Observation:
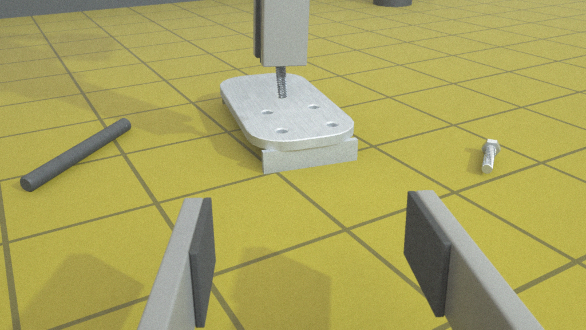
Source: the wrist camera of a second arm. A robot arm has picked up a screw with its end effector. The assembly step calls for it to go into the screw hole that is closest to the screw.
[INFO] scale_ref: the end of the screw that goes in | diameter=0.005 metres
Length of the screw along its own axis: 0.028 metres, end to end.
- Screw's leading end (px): (282, 97)
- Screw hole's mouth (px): (281, 130)
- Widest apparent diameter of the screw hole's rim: 12 px
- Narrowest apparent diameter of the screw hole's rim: 5 px
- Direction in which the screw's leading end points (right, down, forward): [0.06, 0.91, 0.41]
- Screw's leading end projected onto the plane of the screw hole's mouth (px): (283, 130)
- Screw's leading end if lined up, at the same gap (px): (281, 97)
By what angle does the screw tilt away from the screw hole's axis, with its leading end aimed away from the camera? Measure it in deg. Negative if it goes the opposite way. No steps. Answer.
-2
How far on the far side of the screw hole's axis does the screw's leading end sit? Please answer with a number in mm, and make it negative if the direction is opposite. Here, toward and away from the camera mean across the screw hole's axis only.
0.2
